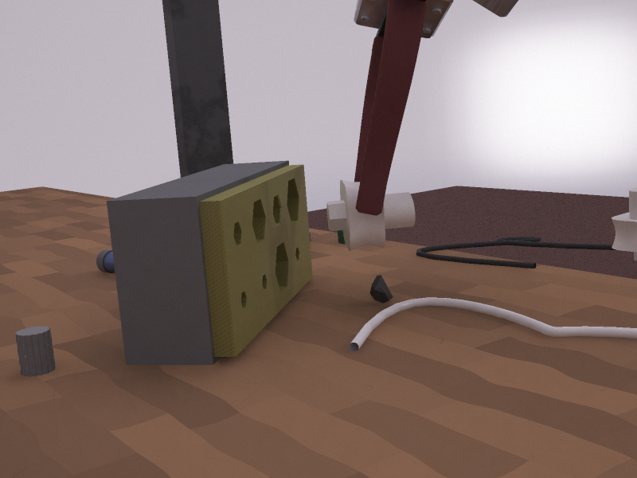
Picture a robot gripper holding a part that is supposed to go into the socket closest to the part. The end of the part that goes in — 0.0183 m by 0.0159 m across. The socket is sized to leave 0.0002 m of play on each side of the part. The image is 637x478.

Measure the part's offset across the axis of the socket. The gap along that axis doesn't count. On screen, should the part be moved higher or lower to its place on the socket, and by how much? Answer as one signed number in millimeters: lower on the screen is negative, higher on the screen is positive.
+4.8 mm
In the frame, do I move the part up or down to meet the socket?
up
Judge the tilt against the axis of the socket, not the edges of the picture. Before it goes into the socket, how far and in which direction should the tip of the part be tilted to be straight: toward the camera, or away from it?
16° away from the camera
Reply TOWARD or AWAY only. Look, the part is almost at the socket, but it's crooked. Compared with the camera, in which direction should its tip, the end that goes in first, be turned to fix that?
AWAY
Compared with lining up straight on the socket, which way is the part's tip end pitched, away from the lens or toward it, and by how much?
Toward the lens, 16°
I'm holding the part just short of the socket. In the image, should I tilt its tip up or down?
Up
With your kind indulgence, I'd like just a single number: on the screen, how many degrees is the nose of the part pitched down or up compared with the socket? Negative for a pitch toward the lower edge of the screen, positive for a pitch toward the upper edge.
-2°
